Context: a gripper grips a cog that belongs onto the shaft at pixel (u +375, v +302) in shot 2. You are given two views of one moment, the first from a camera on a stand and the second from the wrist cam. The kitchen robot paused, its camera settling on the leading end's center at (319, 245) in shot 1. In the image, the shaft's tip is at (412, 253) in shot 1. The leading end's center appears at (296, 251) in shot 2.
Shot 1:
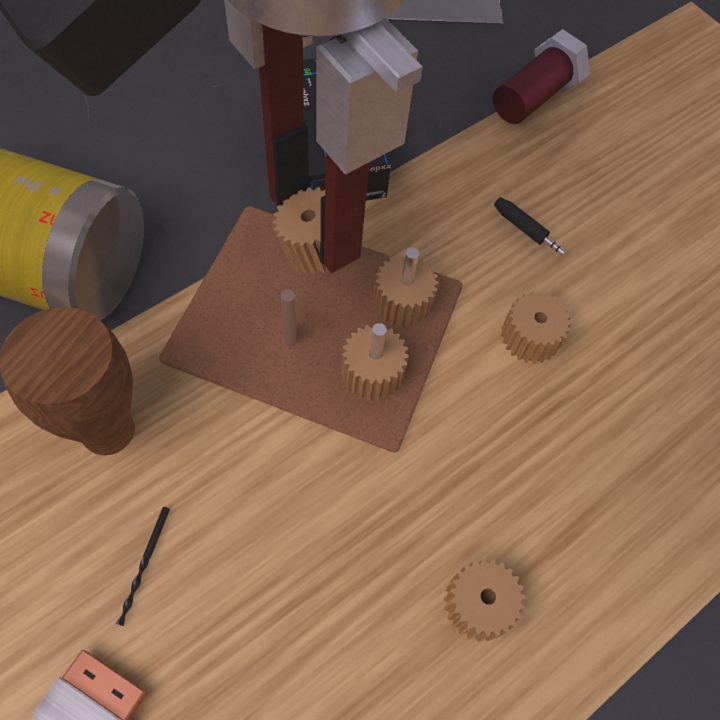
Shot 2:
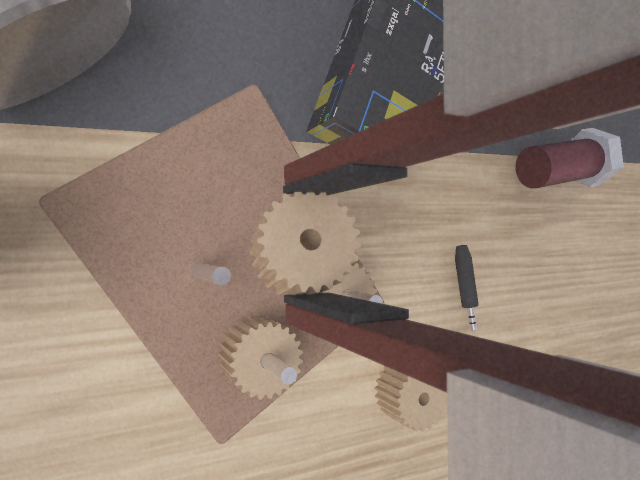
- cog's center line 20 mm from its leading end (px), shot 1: (308, 215)
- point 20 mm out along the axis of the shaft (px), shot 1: (418, 227)
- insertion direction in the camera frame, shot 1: [-0.07, 0.44, 0.90]
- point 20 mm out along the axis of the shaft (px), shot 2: (406, 309)
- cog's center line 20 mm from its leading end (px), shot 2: (310, 239)
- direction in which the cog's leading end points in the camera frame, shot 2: [-0.25, 0.19, 0.95]
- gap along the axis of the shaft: 0.012 m
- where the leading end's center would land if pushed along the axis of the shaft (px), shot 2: (284, 251)
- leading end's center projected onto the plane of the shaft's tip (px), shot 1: (319, 259)

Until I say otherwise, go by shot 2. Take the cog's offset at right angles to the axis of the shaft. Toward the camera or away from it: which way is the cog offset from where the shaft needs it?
Toward

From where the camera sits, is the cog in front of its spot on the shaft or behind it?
in front

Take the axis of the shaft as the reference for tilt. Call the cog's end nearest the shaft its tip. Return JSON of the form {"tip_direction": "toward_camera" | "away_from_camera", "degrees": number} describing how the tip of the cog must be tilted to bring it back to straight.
{"tip_direction": "toward_camera", "degrees": 12}

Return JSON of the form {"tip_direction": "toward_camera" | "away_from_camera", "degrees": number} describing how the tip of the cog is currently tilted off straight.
{"tip_direction": "away_from_camera", "degrees": 12}

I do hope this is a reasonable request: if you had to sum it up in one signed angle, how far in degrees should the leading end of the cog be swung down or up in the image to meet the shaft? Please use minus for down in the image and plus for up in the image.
+9°
